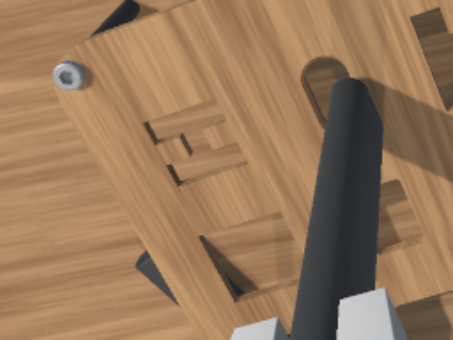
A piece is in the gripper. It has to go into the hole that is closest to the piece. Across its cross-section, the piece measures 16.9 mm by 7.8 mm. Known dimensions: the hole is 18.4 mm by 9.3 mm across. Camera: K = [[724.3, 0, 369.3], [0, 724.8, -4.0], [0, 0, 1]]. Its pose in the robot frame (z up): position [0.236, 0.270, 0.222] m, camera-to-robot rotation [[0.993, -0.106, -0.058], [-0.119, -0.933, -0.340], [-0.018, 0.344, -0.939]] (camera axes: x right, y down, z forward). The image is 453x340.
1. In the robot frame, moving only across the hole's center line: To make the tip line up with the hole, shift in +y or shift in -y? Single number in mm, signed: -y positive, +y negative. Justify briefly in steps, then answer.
Move right ≈ -5.1 mm, along [0.98, -0.22, 0.00]
Move away from the camera ≈ -1.8 mm, along [-0.22, -0.98, 0.00]
y: -5.1 × -0.22 + -1.8 × -0.98 = 2.9 mm
=> -2.9
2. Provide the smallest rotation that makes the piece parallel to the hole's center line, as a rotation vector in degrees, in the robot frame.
[-7, 3, 0]
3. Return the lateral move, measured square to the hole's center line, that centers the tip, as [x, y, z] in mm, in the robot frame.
[-4.6, 2.8, 0.0]
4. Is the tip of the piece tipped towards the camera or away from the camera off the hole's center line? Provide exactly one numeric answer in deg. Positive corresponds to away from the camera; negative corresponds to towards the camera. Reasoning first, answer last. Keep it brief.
If it were straight, the piece would be seen about 29° from end-on
It's seen about 36° from end-on
Its rear end leans 36 - 29 = 7° away from the camera, so its tip points towards the camera
=> -7
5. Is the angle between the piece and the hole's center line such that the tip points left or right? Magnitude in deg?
1° right
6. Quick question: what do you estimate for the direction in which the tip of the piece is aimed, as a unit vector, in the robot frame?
[0.05, 0.12, -0.99]
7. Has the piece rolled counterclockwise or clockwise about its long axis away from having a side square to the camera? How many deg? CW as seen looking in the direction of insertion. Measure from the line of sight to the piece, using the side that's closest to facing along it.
26° counterclockwise
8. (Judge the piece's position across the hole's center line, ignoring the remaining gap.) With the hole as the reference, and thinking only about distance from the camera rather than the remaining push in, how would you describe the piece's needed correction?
Closer to the camera
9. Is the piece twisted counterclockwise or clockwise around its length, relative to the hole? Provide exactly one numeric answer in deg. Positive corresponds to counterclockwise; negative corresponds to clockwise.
-1
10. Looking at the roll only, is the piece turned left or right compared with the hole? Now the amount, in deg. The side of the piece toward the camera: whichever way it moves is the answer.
1° right
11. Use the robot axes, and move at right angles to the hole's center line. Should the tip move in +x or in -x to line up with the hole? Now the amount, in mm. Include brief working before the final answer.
Move right ≈ -5.1 mm, along [0.98, -0.22, 0.00]
Move away from the camera ≈ -1.8 mm, along [-0.22, -0.98, 0.00]
x: -5.1 × 0.98 + -1.8 × -0.22 = -4.6 mm
=> 4.6 mm -x
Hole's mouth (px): [334, 97]
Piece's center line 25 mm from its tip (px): [348, 192]
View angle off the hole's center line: 28°
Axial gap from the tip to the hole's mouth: 1.1 mm
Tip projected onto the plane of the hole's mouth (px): [358, 106]
